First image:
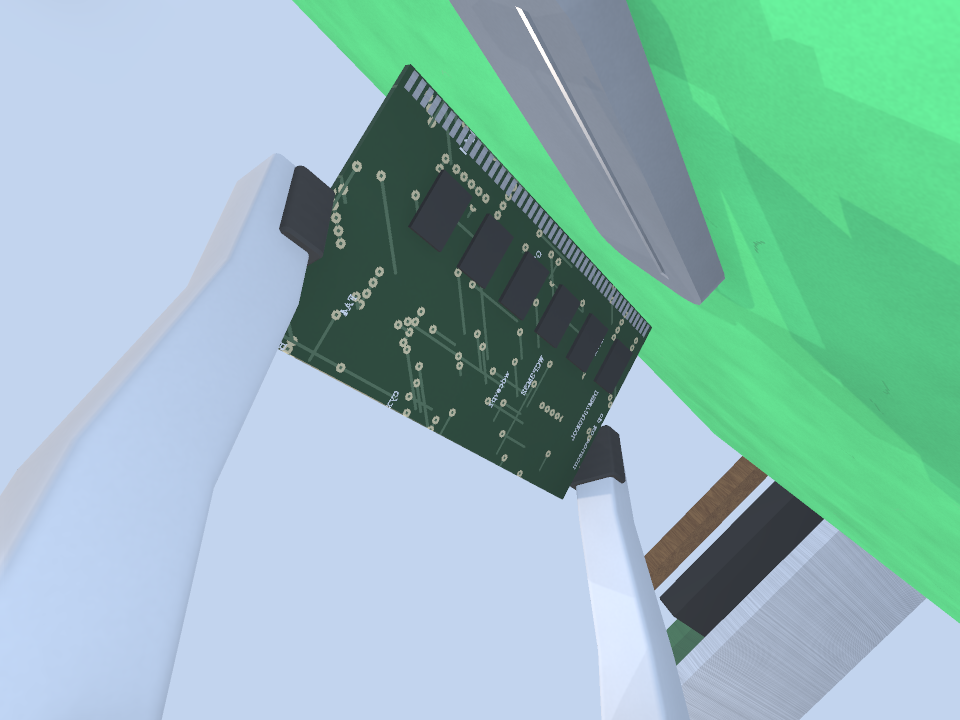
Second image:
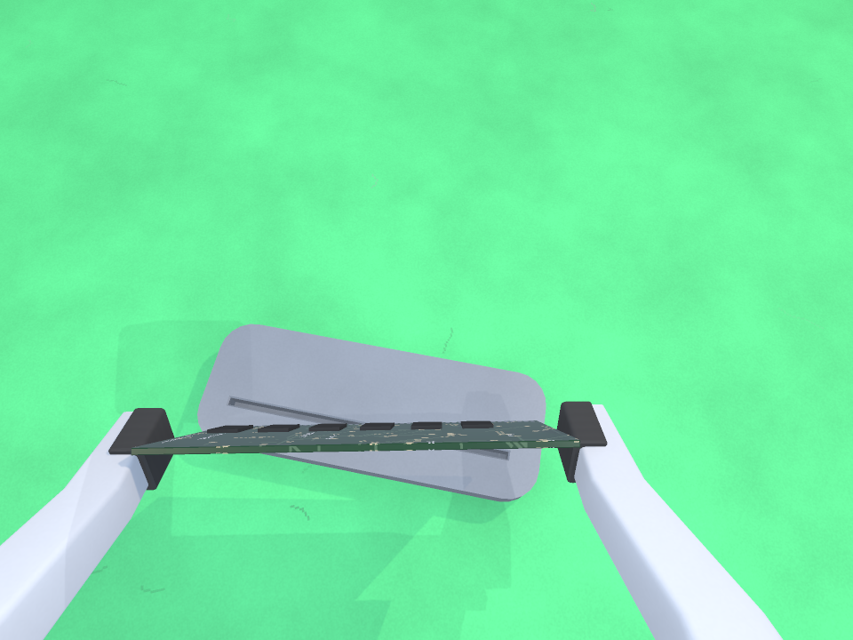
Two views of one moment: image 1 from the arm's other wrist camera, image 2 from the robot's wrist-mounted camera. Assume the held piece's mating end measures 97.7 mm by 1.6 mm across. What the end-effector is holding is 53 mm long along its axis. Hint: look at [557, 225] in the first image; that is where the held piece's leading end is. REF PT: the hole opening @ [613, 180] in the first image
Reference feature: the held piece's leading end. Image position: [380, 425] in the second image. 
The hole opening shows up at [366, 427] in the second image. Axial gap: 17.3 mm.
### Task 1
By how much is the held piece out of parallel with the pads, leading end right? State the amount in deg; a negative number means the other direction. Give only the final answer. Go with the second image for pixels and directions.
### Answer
2

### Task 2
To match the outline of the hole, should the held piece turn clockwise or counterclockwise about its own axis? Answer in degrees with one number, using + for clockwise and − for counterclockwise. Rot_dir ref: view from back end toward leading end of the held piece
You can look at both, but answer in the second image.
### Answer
12

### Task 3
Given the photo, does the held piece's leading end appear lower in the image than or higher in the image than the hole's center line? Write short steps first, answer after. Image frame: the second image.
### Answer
Leading end at [380, 425], hole at [366, 427]
Gap along the axis ≈ 17.3 mm
Pushed straight in, it lands at [383, 437]
Its miss has a component of 9.7 px down in the image
Scale that way ≈ 2.91 px/mm
Offset = 9.7 / 2.91 = 3.3 mm
Final answer: Lower

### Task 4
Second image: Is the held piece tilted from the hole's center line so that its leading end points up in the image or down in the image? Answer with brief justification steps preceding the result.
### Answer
Leading end at [380, 425]
50 mm back along its center line: [356, 445]
If it were straight, that would be at [364, 377]
The difference has a component of 66.1 px down in the image
At about 4.35 px/mm, that's 66.1 / 4.35 = 15.2 mm
Its back end leans asin(15.2 / 50) = 18° that way, so its leading end points up in the image
Final answer: Up

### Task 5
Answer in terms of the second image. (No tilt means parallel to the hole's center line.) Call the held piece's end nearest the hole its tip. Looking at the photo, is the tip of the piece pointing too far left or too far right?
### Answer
It's pointing too far right.

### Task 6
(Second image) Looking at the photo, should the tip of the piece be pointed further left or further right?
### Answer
It should be pointed further left.

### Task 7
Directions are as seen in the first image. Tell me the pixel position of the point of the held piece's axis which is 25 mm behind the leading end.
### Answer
[504, 321]

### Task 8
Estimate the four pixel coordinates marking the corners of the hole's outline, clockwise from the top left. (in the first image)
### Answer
[522, 17], [531, 21], [666, 275], [659, 271]

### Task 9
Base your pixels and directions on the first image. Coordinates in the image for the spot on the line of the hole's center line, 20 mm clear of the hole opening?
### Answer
[554, 244]

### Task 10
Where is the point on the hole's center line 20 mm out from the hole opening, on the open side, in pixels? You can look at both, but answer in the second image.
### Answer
[360, 413]

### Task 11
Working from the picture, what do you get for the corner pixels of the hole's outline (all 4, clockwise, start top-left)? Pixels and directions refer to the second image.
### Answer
[234, 398], [503, 450], [502, 458], [232, 405]

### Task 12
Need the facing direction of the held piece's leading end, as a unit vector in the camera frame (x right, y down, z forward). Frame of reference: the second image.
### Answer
[0.02, 0.10, 0.99]

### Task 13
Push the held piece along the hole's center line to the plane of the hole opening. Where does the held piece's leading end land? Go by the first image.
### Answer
[610, 167]

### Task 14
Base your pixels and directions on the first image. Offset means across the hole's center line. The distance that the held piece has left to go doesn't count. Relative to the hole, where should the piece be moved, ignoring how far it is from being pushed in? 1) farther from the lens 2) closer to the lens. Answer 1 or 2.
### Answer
1

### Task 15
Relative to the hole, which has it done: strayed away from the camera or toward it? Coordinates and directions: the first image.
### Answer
toward
